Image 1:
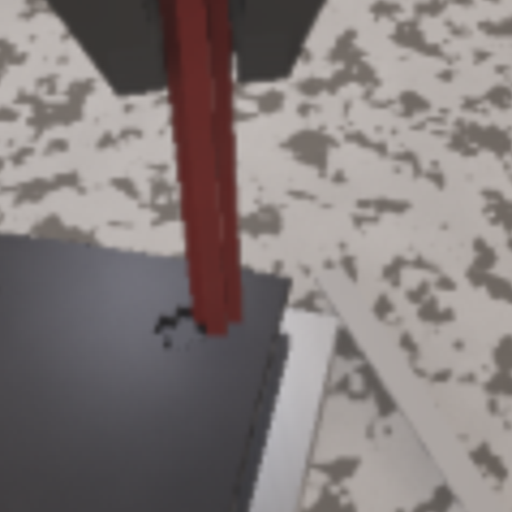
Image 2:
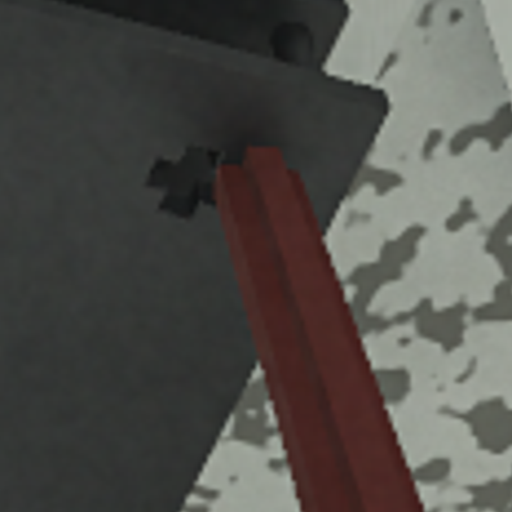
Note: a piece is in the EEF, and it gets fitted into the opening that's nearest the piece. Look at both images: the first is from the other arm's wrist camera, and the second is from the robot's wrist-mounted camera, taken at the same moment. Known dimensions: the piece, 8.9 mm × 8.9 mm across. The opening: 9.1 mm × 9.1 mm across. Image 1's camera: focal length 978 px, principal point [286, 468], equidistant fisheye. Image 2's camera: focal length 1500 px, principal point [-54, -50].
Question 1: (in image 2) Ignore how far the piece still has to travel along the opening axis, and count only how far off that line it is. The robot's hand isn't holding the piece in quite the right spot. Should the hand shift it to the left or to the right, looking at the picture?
It should shift it to the left.
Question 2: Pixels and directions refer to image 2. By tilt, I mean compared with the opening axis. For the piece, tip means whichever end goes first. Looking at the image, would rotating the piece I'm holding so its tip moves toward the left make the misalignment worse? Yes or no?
Yes
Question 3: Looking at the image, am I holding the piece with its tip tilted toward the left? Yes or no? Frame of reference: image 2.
Yes
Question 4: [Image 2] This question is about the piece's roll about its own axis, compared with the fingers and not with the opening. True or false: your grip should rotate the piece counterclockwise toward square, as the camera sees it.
True
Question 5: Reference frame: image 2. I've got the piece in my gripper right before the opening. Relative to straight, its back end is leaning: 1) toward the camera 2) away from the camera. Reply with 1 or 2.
1
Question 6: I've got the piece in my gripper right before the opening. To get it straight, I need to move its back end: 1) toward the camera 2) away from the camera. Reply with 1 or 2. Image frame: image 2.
2
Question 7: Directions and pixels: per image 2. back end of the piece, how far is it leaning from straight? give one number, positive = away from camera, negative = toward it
-2°
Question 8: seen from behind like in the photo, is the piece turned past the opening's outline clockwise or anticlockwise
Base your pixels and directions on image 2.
anticlockwise
